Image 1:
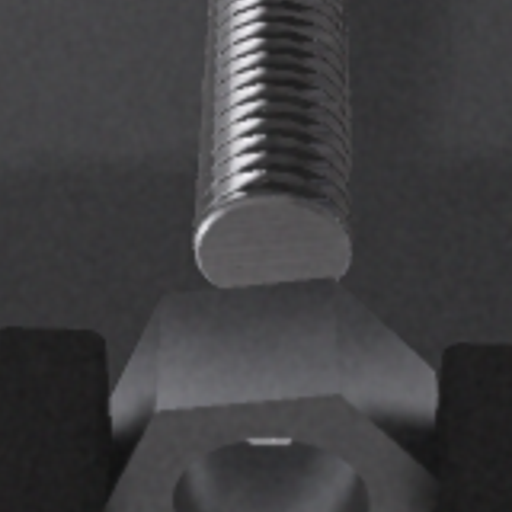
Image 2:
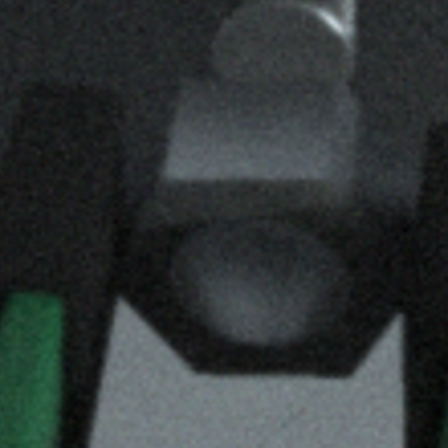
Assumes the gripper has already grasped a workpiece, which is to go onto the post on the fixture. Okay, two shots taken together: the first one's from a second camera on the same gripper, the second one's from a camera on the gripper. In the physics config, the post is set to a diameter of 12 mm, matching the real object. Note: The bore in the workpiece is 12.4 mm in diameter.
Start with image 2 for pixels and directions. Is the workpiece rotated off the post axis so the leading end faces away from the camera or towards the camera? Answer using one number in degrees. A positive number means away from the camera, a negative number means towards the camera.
-3.0
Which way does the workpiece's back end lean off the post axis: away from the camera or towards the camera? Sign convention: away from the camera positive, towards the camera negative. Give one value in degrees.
3.0
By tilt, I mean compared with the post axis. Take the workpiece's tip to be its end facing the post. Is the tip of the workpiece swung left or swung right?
It's swung right.
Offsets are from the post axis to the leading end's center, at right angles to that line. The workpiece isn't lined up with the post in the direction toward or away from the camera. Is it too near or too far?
Too far
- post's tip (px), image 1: [272, 254]
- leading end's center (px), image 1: [269, 383]
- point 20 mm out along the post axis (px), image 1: [267, 479]
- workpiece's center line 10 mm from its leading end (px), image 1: [270, 501]
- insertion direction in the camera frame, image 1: [0.09, -0.66, 0.75]
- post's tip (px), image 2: [282, 59]
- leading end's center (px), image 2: [273, 175]
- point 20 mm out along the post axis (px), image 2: [267, 237]
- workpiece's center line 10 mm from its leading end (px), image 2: [260, 280]
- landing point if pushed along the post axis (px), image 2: [282, 68]
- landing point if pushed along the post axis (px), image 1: [272, 246]
